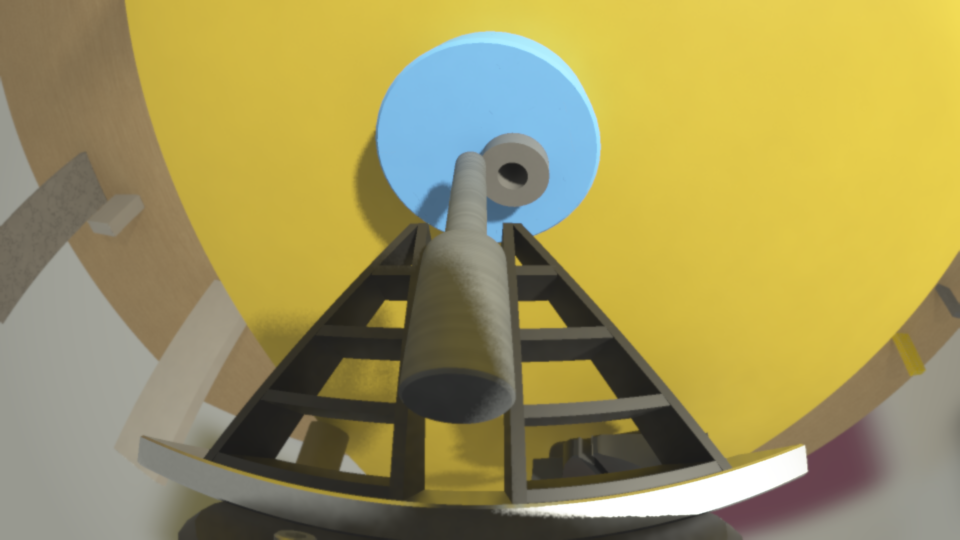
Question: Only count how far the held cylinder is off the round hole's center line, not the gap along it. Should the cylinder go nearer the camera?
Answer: No
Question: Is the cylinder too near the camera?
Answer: Yes
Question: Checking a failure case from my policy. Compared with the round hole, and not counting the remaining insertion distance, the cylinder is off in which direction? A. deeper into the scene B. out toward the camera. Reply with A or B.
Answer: B
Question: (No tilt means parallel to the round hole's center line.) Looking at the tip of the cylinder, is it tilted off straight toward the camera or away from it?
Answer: Away
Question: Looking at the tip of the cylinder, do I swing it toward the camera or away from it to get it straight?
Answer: Toward
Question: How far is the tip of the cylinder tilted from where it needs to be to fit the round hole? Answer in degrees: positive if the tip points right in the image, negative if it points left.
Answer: -7°
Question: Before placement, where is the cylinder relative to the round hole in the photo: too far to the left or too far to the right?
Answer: It's too far to the left.
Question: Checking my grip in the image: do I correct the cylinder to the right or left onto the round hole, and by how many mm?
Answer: Right, 12.4 mm
